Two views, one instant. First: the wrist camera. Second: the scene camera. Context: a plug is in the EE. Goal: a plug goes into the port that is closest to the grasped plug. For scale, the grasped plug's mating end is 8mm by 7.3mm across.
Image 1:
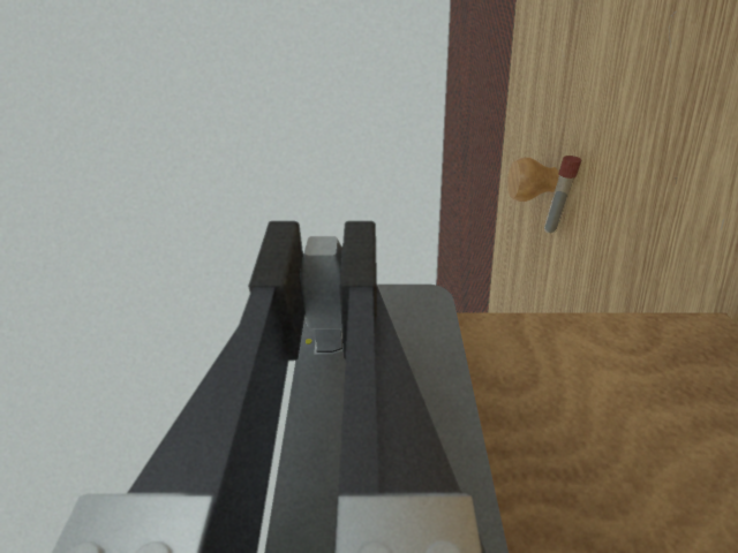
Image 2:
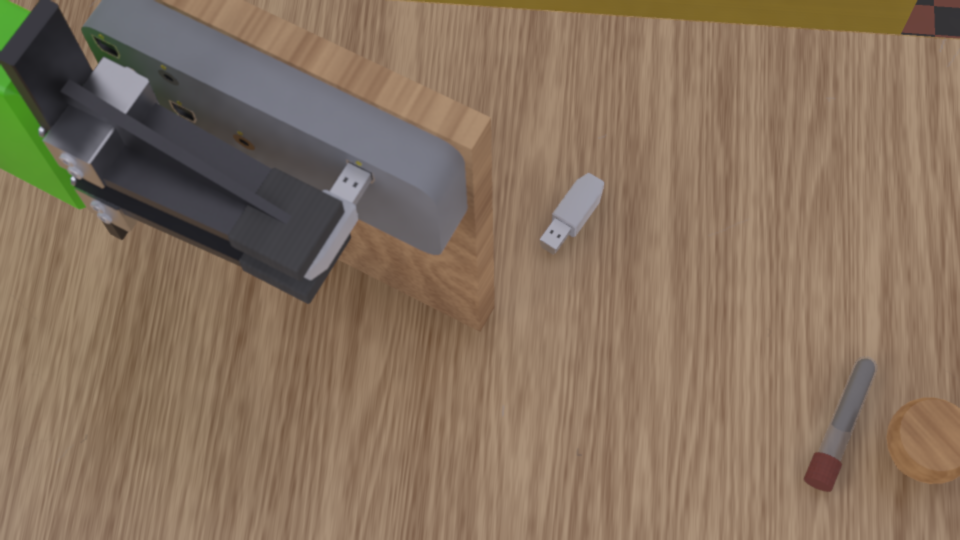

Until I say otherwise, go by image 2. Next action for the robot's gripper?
It's lined up and straight, so push it straight in.
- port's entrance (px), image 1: (330, 341)
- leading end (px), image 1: (330, 341)
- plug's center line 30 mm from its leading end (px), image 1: (323, 267)
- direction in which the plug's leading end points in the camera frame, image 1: [0.00, 0.76, 0.65]
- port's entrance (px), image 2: (361, 172)
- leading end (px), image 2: (360, 172)
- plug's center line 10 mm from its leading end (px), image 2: (344, 198)
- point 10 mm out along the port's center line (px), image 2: (344, 198)
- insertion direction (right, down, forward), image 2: [0.48, -0.82, 0.32]
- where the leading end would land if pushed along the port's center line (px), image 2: (361, 172)
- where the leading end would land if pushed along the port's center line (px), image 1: (330, 341)
